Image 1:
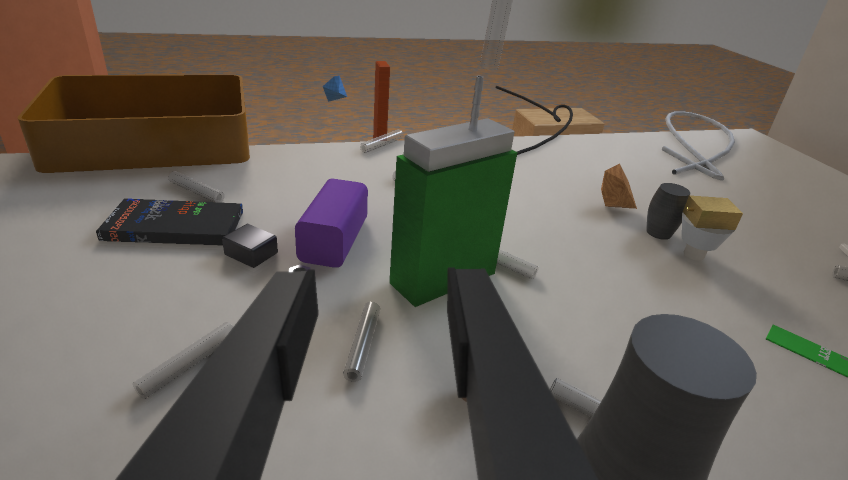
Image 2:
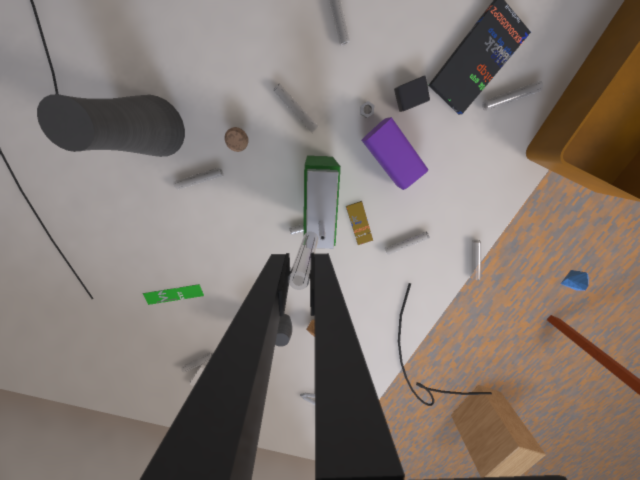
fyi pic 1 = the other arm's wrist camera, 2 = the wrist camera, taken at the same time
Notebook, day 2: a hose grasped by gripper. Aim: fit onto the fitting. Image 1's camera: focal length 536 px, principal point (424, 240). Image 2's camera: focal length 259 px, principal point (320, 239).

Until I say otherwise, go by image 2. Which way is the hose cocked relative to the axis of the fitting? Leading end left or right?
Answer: Right
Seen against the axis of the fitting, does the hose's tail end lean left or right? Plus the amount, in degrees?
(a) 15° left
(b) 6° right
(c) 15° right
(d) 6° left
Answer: d
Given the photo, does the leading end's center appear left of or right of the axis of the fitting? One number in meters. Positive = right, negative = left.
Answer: -0.0076
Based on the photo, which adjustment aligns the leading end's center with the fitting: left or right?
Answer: Right
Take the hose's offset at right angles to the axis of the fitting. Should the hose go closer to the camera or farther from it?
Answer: Farther
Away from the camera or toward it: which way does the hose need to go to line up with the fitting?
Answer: away
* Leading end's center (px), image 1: (488, 66)
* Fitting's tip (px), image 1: (480, 76)
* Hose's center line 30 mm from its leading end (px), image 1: (501, 5)
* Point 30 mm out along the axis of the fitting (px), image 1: (488, 16)
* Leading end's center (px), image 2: (310, 238)
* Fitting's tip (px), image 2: (322, 237)
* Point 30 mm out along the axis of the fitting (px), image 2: (324, 257)
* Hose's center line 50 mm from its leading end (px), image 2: (299, 277)
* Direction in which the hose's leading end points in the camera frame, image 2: [0.07, -0.36, 0.93]
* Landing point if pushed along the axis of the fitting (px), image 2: (311, 234)
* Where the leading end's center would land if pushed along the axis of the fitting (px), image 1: (486, 81)
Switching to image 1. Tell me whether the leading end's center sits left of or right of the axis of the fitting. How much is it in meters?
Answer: Right, 0.0038 m
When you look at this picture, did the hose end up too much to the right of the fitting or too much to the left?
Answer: right
